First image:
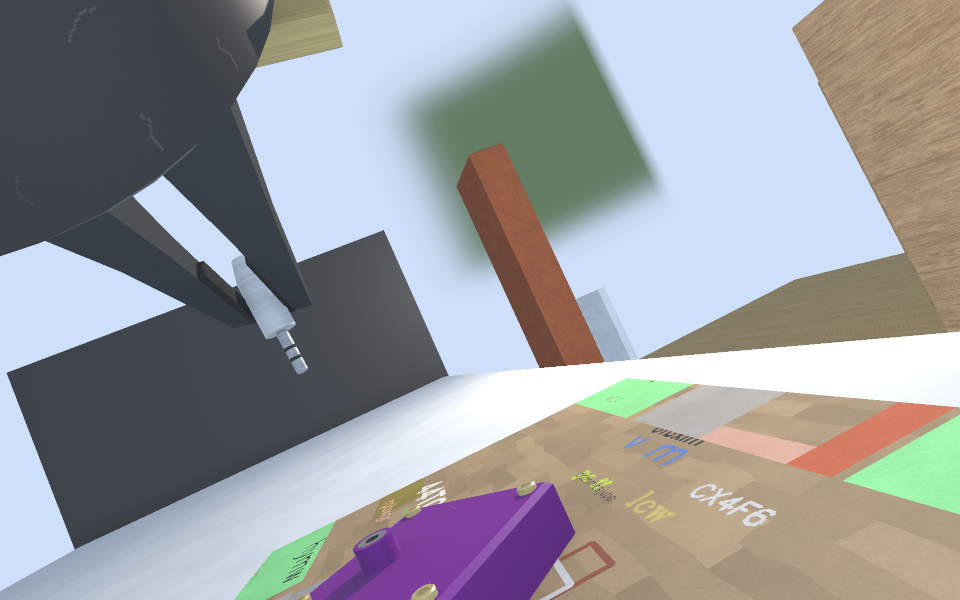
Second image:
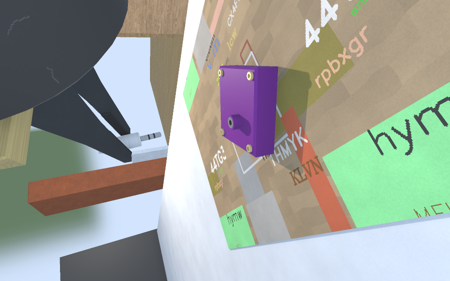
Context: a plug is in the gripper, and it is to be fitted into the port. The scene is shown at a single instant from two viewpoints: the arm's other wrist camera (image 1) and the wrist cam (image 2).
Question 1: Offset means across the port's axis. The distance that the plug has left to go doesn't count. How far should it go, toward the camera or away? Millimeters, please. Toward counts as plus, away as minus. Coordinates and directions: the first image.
+2.6 mm
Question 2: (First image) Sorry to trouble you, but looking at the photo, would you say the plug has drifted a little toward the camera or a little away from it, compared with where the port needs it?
away
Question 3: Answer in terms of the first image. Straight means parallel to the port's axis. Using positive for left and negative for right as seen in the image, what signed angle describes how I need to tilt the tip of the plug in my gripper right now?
5°
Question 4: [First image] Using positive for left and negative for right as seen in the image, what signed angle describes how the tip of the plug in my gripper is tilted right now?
-5°
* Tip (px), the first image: [303, 372]
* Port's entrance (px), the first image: [372, 538]
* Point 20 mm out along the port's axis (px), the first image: [344, 473]
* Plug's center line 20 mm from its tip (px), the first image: [271, 313]
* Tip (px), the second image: [160, 134]
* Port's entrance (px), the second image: [230, 122]
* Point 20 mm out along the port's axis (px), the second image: [205, 126]
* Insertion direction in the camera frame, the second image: [0.91, -0.16, 0.39]
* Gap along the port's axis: 51.8 mm
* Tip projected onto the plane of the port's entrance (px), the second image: [229, 124]
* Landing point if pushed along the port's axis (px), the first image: [373, 535]
